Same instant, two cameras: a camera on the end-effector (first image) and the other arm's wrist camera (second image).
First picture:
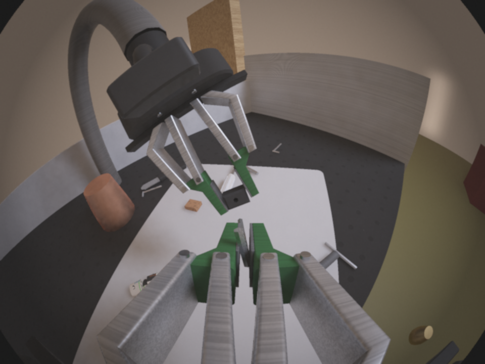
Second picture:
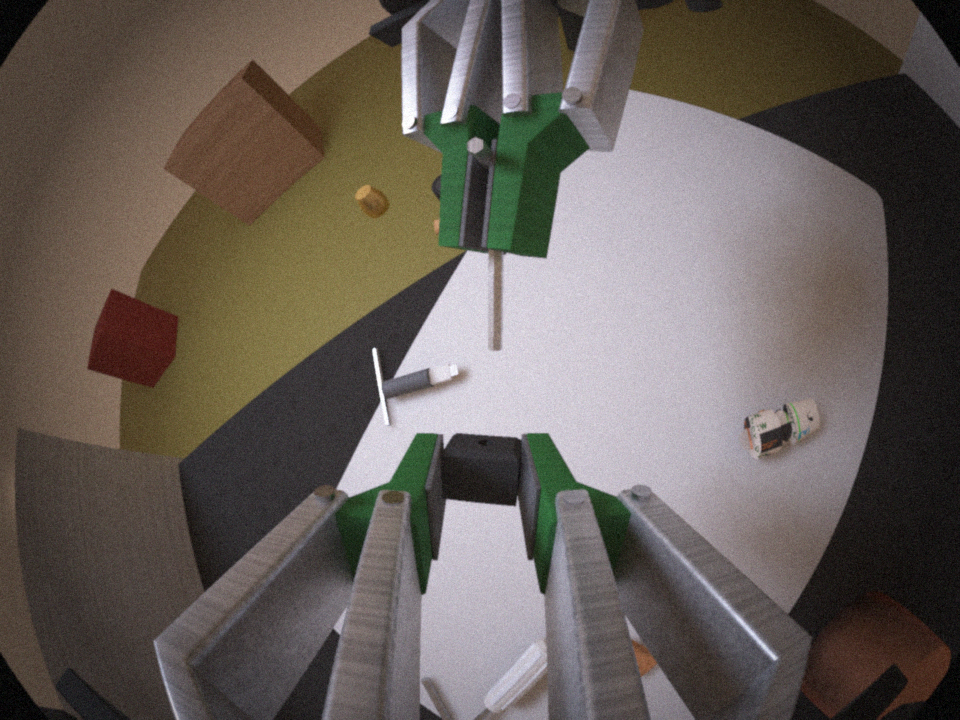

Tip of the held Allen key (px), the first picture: (240, 220)
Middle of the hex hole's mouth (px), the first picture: (235, 200)
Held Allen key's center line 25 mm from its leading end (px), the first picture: (242, 236)
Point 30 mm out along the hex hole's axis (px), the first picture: (238, 213)
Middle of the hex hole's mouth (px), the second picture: (485, 442)
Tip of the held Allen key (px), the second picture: (495, 349)
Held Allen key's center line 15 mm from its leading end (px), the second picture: (495, 296)
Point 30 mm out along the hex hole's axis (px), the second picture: (486, 335)
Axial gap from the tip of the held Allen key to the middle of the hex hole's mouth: 25 mm
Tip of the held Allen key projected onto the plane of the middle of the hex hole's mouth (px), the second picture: (493, 432)
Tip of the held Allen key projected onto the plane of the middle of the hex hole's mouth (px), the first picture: (237, 208)
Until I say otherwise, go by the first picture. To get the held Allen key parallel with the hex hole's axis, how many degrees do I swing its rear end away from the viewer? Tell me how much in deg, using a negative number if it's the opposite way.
2.6
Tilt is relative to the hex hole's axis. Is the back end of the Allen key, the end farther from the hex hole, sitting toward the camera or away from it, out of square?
Toward the camera
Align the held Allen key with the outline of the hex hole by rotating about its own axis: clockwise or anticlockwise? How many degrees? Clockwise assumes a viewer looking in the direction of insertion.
Can't tell exactly from this view: probably between 1.0° anticlockwise and 31.0° anticlockwise. I'd look again from closer, or from another side.
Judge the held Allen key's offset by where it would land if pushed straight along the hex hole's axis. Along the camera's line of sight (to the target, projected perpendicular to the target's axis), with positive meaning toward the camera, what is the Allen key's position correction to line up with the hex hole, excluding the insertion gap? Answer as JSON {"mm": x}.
{"mm": 8}
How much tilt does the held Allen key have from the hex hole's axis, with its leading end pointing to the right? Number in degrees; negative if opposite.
0.7
